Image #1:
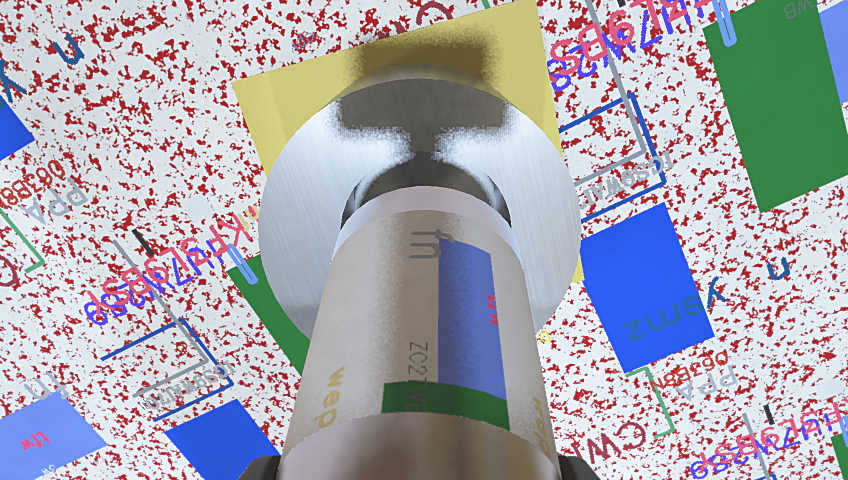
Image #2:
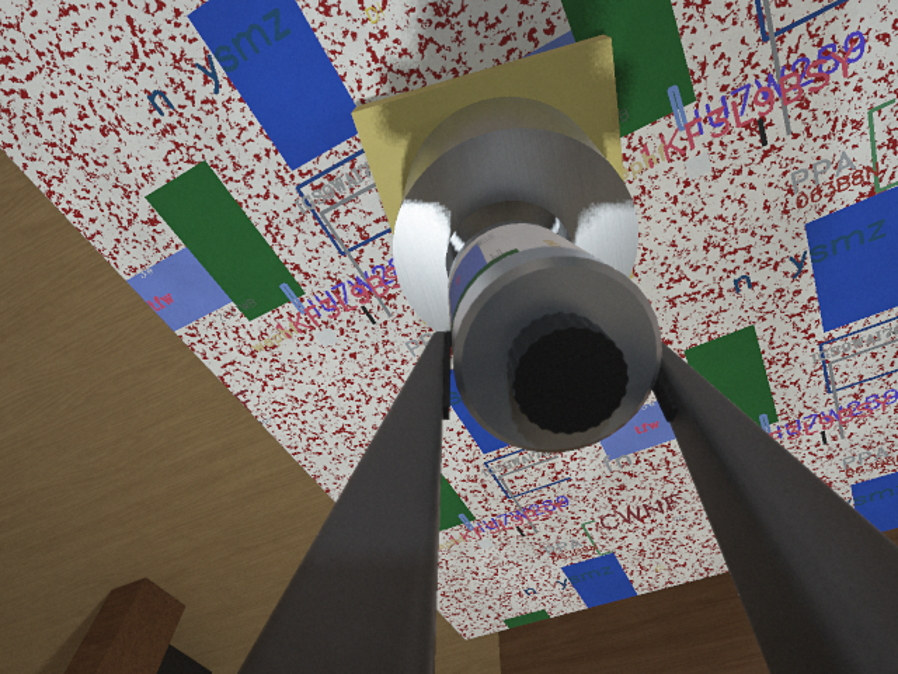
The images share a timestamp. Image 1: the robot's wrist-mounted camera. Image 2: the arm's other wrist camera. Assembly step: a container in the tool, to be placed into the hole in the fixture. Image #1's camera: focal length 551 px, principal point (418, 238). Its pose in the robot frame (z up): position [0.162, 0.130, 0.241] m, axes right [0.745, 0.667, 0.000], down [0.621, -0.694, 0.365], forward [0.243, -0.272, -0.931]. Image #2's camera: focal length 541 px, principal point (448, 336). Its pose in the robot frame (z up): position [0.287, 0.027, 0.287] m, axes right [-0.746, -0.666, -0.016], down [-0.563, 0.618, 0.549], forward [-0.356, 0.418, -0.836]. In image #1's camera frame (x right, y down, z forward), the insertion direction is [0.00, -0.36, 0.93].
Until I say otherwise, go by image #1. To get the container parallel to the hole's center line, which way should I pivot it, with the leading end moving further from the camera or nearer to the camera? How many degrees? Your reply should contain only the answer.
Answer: Further, 15°
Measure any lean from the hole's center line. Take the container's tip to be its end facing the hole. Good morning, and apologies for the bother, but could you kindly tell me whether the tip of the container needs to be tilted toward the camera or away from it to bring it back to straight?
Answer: Away
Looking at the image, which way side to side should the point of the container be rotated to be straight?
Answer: Left
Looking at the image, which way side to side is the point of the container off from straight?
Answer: Right
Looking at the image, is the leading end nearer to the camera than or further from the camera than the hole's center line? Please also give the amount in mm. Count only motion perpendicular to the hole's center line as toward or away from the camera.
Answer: 0 mm
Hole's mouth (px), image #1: (426, 235)
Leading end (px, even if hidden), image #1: (426, 260)
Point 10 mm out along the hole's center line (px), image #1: (426, 247)
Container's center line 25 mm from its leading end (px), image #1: (424, 326)
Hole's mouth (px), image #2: (509, 262)
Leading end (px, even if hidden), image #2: (513, 286)
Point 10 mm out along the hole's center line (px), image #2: (511, 273)
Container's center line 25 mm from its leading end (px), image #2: (522, 302)
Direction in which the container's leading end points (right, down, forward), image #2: [-0.02, -0.31, 0.95]
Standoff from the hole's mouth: 21 mm
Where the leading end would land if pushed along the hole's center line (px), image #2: (509, 263)
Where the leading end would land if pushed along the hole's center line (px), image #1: (426, 234)
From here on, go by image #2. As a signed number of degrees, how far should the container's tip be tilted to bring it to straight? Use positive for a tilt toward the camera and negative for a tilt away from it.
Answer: +15°
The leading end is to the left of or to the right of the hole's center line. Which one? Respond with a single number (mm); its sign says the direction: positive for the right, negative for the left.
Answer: 0
